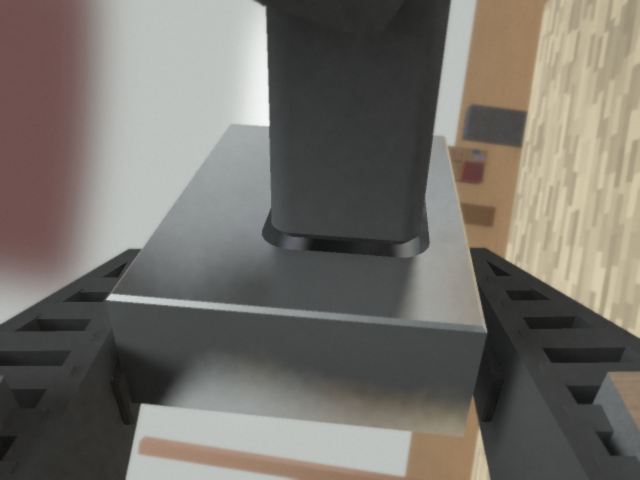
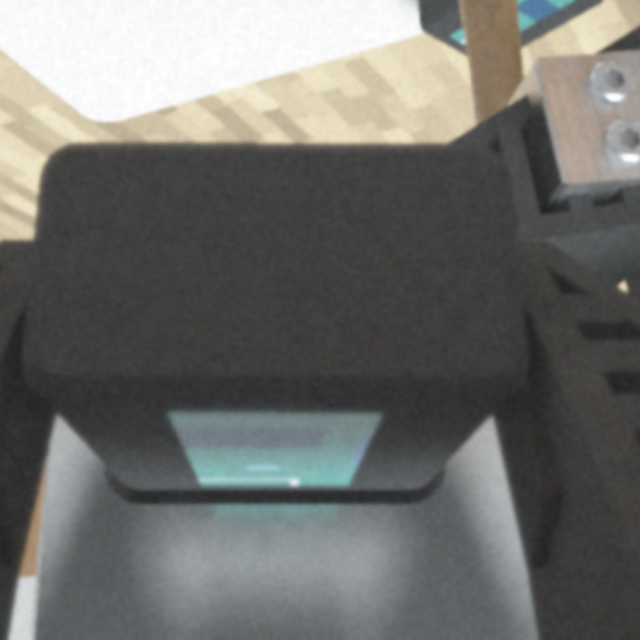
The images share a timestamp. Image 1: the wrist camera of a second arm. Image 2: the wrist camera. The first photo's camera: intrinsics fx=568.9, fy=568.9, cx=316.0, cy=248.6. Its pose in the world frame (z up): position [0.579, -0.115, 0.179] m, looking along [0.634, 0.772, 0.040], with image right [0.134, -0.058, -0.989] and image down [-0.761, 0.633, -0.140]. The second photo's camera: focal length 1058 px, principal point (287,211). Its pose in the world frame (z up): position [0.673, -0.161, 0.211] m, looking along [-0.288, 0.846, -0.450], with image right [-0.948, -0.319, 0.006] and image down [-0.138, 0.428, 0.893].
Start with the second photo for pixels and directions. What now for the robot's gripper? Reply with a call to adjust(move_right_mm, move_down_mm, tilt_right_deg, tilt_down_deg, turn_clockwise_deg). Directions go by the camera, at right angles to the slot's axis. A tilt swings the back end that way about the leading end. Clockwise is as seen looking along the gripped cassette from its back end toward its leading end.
adjust(0.0, 0.0, 0, 0, 0)
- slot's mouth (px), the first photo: (351,187)
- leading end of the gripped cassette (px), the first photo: (351,187)
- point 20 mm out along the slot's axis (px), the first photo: (359,45)
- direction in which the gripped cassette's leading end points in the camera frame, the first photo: [-0.02, 0.85, 0.53]
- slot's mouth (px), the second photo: (275,402)
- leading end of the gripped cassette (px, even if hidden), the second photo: (275,402)
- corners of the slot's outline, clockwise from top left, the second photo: (113,306), (437,307), (448,504), (101,504)
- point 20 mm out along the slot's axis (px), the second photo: (275,355)
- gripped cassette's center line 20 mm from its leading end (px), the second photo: (275,355)
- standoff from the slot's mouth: 0.2 mm
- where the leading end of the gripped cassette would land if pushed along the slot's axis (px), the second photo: (275,402)
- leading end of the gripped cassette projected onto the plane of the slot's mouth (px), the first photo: (351,187)
